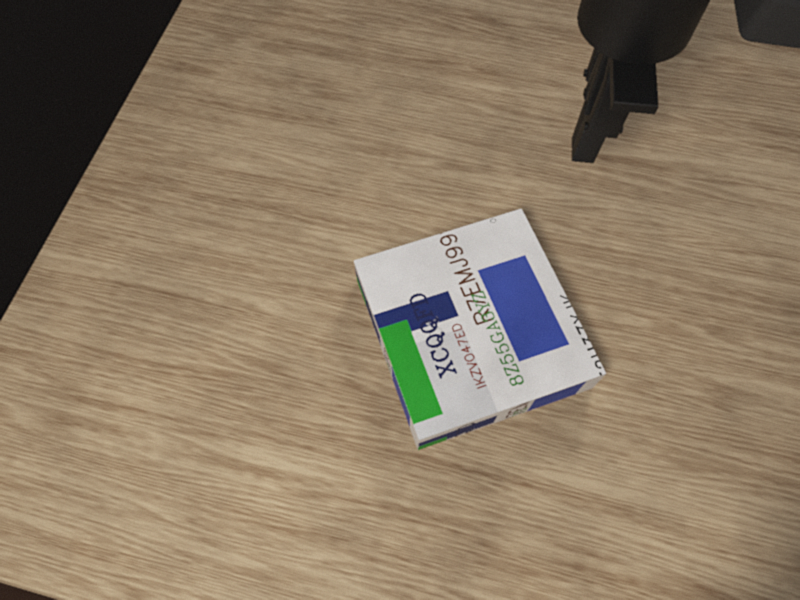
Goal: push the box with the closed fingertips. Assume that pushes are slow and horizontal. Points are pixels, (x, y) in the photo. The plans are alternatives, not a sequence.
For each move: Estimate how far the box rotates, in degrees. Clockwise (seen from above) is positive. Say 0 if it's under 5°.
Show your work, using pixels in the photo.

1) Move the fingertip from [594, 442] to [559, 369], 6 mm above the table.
Center of mass: [472, 323]
Looking along the push, its line passes 48 mm right of the center of mass.
Pushing on the right turns it counterclockwise.
Answer: -12

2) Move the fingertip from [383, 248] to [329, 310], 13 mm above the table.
Center of mass: [472, 323]
Looking along the push, its line passes 91 mm right of the center of mass.
Pushing on the right turns it counterclockwise.
Answer: -16
